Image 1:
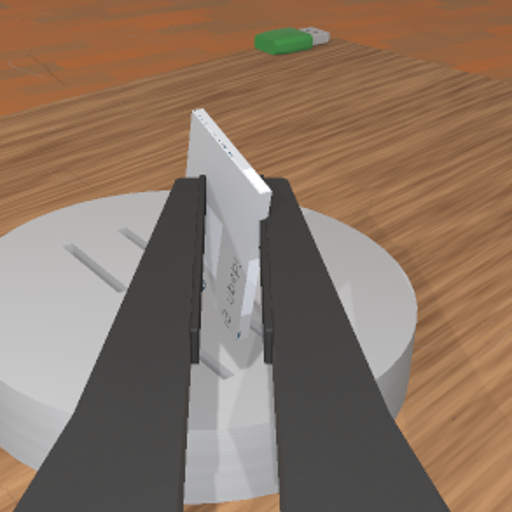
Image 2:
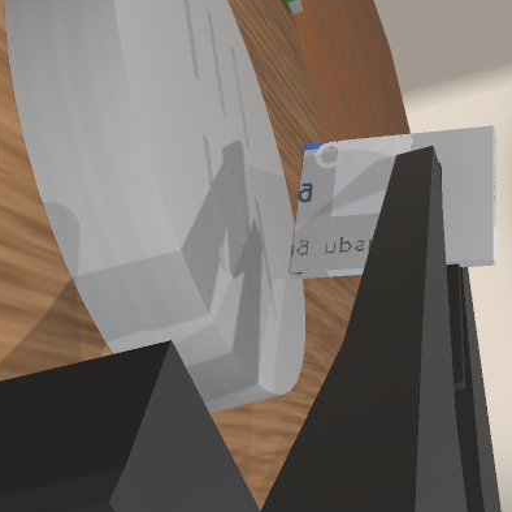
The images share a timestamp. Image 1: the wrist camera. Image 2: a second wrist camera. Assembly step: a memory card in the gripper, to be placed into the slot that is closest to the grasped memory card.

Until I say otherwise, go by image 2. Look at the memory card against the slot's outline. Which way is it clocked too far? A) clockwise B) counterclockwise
A
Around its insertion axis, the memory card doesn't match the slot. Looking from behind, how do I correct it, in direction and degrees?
Counter-clockwise by 9°
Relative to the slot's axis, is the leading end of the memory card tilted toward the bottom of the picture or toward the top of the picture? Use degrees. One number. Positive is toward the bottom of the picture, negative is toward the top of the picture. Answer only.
-9
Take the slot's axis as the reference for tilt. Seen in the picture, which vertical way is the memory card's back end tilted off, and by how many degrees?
Down, 9°
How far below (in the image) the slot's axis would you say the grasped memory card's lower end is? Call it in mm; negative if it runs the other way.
5
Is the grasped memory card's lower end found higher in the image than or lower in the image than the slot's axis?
Lower
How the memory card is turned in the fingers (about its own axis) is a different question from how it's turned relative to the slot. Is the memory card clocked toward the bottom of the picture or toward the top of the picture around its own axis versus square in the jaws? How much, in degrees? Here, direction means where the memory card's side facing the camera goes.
27 degrees down
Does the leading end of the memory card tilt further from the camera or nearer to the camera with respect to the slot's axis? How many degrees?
9 degrees further
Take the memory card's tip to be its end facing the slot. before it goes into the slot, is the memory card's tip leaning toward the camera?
no
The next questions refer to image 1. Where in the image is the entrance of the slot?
(190, 345)
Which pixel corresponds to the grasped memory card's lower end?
(211, 294)
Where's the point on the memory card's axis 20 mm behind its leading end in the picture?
(222, 206)
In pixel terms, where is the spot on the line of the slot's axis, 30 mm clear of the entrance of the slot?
(192, 201)
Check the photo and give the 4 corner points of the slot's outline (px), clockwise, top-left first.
(149, 318), (160, 314), (235, 375), (223, 380)
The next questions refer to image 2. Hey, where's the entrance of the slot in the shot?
(214, 201)
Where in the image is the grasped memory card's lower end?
(298, 209)
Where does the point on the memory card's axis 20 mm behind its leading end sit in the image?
(419, 199)
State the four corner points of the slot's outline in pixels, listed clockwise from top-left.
(202, 133), (208, 140), (226, 273), (221, 268)
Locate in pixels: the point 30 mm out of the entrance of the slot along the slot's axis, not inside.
(392, 154)
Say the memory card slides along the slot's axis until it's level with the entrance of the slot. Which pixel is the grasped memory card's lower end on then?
(220, 230)
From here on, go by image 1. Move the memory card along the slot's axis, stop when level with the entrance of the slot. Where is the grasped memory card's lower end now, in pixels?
(209, 355)
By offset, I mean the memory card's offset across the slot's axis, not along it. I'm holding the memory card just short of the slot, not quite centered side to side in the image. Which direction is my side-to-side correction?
Leftward.
